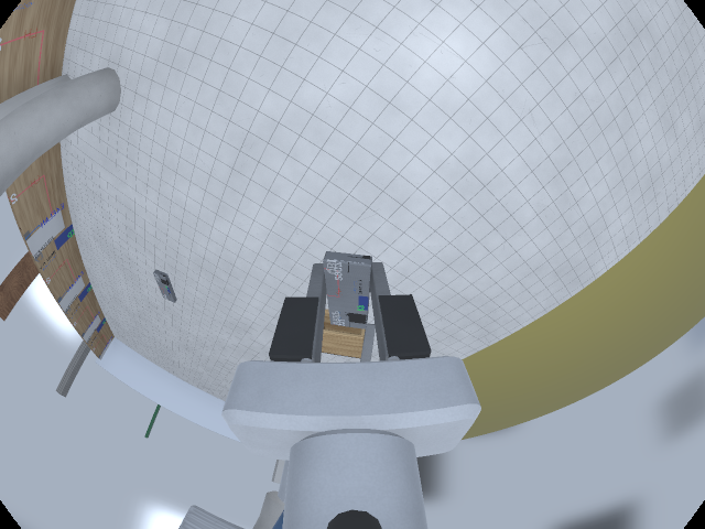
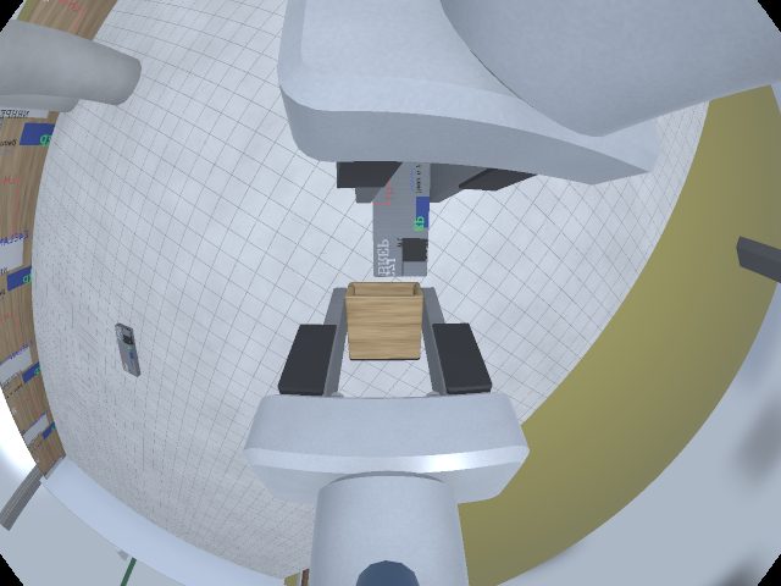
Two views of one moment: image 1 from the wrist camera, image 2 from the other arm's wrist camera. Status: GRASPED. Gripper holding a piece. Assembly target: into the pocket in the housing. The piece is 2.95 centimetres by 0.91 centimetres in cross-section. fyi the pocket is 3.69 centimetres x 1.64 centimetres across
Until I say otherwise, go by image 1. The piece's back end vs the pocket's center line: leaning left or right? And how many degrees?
0 degrees
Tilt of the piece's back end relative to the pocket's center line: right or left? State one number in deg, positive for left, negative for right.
0
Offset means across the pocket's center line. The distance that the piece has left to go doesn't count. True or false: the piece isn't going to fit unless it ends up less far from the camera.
False
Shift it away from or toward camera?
Away
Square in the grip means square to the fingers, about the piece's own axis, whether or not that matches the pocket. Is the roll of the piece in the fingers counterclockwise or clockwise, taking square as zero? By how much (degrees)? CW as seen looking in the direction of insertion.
Clockwise, 11 degrees
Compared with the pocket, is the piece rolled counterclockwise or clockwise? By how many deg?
0 degrees
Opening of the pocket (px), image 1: (340, 322)
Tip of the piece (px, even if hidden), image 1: (349, 322)
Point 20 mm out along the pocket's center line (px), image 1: (339, 309)
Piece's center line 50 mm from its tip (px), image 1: (348, 283)
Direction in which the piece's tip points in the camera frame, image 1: [0.00, 0.70, 0.71]
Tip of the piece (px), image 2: (399, 274)
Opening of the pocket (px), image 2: (384, 288)
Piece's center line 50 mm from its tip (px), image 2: (400, 185)
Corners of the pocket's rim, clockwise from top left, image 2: (354, 284), (413, 283), (416, 293), (352, 294)
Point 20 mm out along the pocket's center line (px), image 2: (384, 256)
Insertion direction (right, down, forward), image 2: [0.00, 0.92, 0.38]
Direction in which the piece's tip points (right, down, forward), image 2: [0.00, 0.92, 0.38]
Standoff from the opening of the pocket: 10.9 mm
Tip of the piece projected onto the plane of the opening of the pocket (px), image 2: (399, 292)
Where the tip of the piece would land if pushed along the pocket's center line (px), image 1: (349, 329)
